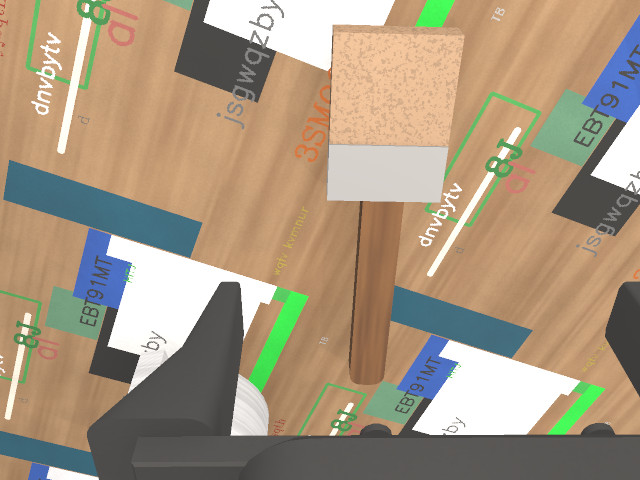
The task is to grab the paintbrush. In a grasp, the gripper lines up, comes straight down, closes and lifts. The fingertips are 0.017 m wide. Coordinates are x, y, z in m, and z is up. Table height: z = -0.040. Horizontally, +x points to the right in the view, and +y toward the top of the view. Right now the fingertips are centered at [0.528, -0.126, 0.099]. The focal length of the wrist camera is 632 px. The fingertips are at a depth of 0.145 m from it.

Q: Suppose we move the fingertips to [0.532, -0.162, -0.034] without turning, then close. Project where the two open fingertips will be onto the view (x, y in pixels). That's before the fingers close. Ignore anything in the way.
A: [284, 181] and [478, 182]

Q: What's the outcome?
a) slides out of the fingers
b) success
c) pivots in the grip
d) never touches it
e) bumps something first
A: b

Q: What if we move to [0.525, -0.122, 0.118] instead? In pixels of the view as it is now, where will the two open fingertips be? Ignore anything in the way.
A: [215, 353] and [639, 352]

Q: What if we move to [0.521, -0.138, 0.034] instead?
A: [241, 212] and [501, 213]

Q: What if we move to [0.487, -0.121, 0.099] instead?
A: [57, 293] and [436, 293]

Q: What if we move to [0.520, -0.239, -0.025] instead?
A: [264, 330] and [438, 330]

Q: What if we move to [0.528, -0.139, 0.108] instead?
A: [242, 380] and [613, 379]

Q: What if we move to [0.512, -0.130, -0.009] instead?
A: [227, 135] and [452, 136]

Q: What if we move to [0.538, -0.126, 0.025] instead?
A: [293, 165] and [551, 166]
